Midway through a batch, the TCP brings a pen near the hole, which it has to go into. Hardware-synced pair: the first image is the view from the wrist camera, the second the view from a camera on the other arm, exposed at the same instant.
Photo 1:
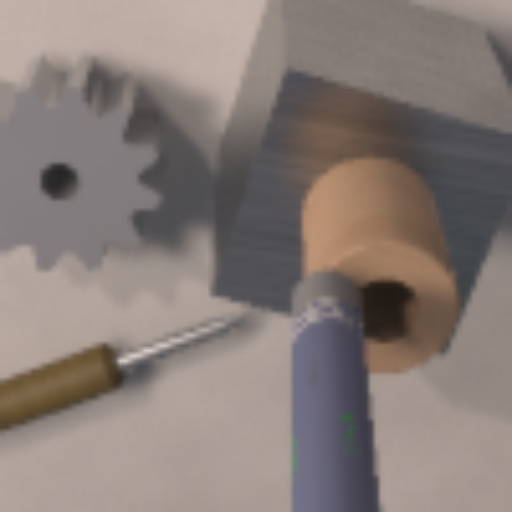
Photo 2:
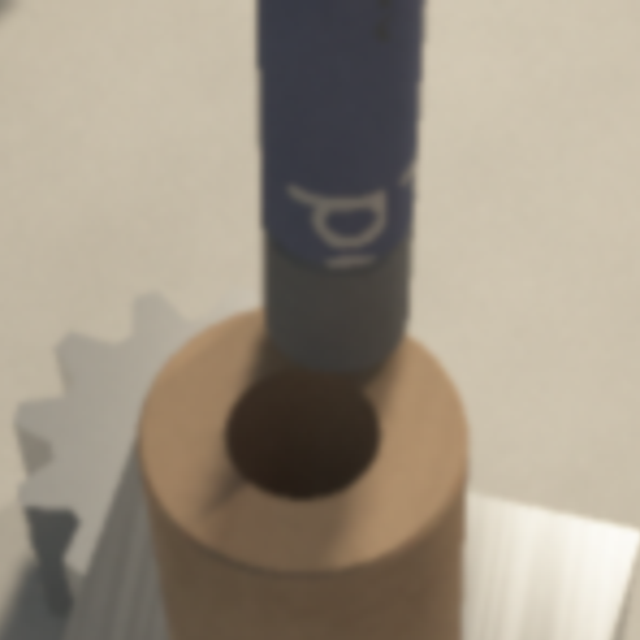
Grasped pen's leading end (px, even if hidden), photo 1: (326, 297)
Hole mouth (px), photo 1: (384, 311)
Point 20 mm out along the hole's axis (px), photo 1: (397, 385)
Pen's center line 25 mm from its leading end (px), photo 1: (330, 385)
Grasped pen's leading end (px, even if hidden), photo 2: (336, 324)
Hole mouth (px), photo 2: (302, 434)
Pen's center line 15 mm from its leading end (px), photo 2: (338, 143)
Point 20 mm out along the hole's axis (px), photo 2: (287, 203)
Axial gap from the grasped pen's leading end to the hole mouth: 0.3 mm
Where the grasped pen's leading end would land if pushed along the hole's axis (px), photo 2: (336, 328)
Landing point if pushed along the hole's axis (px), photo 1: (326, 296)
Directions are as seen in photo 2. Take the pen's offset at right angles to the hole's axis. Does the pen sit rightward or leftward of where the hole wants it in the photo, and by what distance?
Rightward, 2.6 mm
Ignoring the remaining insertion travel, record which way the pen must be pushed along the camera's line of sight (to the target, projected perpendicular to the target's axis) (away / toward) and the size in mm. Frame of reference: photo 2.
Toward, 8.3 mm
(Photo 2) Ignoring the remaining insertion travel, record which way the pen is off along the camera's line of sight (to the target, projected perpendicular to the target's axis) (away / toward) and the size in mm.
Away, 8.3 mm
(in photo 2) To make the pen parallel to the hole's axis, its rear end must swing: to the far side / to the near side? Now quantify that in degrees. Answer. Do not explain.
1° to the near side
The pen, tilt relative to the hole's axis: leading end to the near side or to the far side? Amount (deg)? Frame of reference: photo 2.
1° to the near side
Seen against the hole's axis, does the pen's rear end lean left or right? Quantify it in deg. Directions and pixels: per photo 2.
2° right
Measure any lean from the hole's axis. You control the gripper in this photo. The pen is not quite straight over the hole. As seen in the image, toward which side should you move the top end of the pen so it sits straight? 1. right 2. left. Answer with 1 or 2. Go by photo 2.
2
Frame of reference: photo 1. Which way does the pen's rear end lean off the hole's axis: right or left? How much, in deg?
1° left
